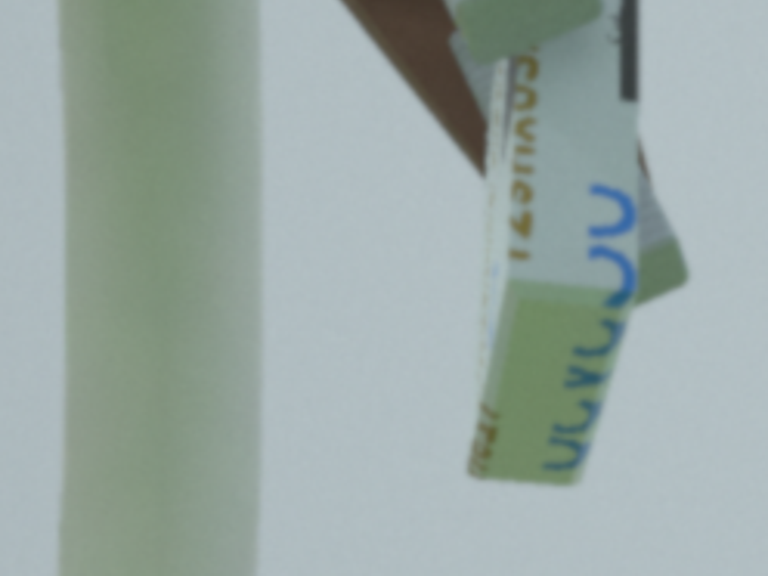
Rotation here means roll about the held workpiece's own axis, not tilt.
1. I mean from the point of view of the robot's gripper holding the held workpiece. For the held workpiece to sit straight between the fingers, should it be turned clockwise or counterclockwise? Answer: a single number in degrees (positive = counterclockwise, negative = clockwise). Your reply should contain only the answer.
-21
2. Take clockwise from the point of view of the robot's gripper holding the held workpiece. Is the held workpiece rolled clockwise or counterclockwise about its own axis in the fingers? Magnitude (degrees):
Counterclockwise, 21°
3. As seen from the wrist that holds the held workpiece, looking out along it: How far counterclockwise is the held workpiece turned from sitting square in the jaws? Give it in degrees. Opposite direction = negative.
21
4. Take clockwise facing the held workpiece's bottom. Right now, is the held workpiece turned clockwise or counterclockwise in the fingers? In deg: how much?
Clockwise, 21°
